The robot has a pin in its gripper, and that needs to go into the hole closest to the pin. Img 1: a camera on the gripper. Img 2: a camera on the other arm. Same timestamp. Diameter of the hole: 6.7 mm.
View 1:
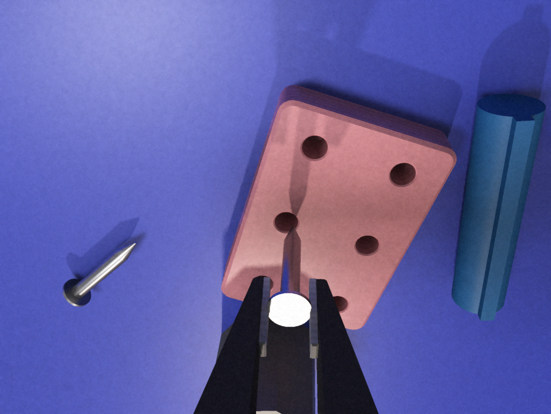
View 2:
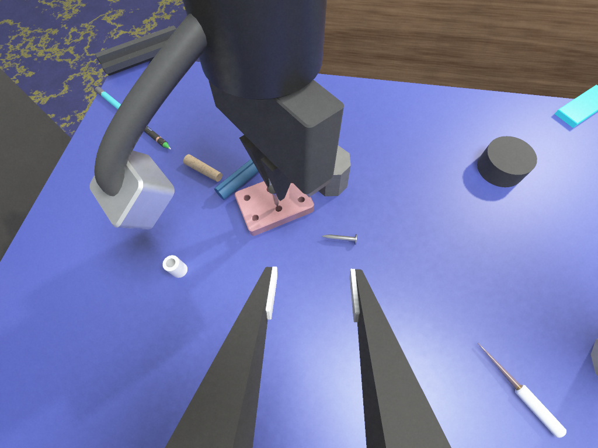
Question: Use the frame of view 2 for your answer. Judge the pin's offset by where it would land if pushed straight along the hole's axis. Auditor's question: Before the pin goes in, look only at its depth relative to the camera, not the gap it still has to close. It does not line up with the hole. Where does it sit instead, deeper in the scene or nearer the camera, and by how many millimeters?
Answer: Deeper in the scene, 2.0 mm
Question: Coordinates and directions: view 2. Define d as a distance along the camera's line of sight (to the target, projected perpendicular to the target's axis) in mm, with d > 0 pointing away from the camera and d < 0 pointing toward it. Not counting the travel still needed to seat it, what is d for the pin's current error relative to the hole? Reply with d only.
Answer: 2.0
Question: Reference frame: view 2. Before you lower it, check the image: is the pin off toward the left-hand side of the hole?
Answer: Yes
